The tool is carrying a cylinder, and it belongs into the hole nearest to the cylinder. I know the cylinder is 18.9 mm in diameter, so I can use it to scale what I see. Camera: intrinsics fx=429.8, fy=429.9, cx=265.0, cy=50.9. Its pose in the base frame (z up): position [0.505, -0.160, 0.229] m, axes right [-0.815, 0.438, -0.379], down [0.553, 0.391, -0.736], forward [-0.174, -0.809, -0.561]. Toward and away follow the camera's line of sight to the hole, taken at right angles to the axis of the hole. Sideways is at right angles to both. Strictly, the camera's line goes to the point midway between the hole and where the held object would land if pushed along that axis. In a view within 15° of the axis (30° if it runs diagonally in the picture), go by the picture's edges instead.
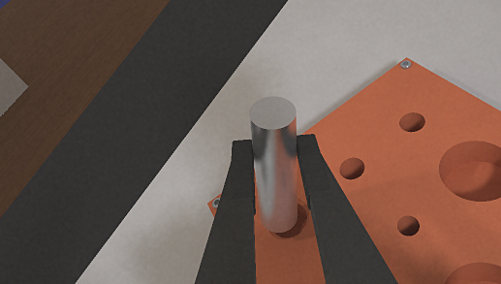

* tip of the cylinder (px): (278, 215)
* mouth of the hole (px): (287, 217)
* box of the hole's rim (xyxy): [270, 200, 305, 236]
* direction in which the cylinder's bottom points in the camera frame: [0.05, 0.81, 0.59]
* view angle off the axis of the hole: 36°
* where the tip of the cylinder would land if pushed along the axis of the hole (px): (285, 225)
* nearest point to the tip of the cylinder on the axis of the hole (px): (281, 207)
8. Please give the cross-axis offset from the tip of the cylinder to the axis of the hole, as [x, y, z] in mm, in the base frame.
[-3.0, -2.7, 0.0]
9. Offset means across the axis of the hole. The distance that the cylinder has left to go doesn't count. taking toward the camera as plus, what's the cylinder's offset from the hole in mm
+2.6 mm
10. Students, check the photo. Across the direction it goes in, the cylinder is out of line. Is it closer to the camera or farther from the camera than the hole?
Closer
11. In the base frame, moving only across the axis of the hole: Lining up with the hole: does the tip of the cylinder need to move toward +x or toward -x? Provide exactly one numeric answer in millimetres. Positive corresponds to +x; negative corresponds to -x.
-3.0
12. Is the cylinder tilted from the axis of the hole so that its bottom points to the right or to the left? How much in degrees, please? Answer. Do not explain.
left, 17°
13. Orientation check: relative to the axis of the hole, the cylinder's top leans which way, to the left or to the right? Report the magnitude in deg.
right, 17°
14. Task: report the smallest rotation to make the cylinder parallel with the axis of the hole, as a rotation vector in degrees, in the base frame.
[8, 18, 0]
